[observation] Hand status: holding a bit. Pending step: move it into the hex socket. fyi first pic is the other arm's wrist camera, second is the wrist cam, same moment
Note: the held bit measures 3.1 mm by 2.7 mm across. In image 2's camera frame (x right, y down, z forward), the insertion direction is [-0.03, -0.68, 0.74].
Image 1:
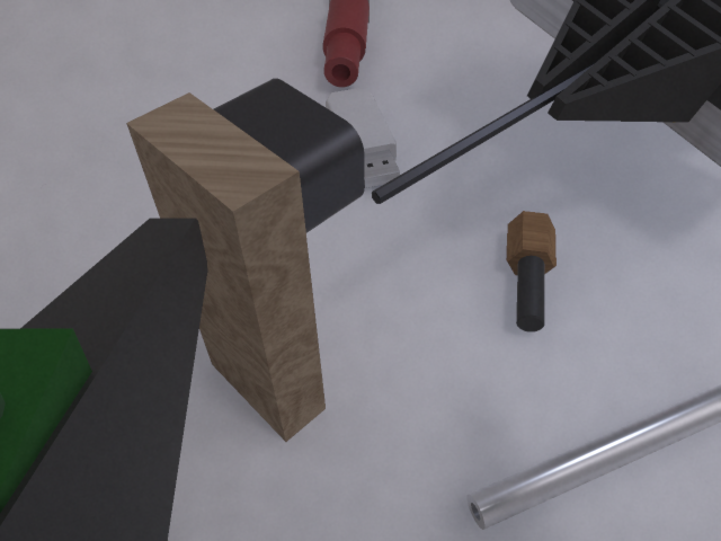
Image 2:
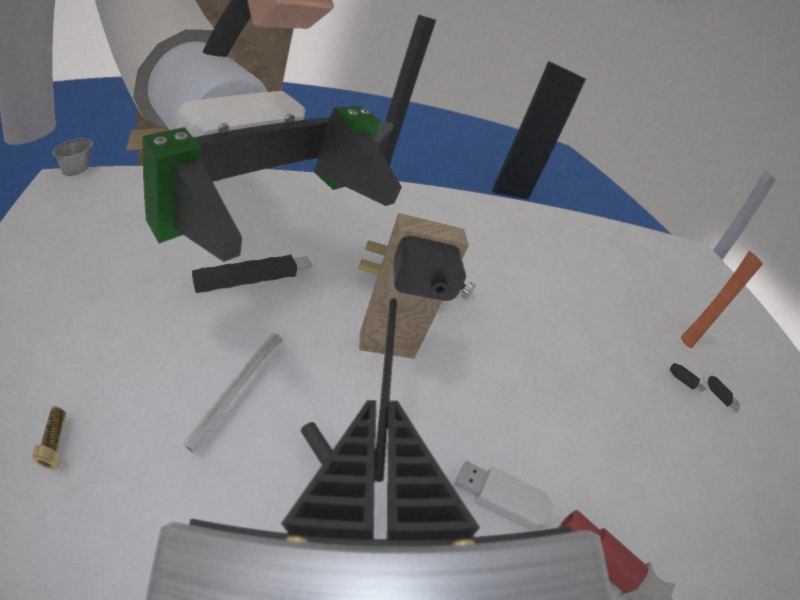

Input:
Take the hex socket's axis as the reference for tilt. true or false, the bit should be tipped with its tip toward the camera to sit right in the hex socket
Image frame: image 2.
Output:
true

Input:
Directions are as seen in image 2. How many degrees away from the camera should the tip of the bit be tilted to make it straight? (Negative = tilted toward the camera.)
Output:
-3°

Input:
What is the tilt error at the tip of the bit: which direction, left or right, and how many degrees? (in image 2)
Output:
Right, 4°

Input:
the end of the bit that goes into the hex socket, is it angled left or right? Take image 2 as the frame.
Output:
right

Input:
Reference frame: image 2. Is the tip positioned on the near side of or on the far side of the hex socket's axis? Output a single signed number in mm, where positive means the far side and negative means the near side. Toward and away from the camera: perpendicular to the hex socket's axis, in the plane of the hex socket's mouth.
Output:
3

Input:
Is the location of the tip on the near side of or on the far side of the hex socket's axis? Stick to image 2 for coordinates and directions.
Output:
Far side
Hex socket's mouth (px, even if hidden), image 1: [317, 123]
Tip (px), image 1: [375, 198]
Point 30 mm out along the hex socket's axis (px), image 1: [419, 64]
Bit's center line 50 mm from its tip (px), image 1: [542, 99]
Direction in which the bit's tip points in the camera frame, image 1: [-0.78, 0.50, -0.39]
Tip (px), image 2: [393, 300]
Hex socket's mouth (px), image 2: [439, 289]
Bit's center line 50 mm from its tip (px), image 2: [384, 405]
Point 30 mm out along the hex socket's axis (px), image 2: [449, 348]
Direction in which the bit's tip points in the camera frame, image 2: [0.04, -0.64, 0.76]
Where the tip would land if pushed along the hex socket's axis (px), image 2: [393, 300]
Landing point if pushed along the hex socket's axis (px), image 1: [374, 198]
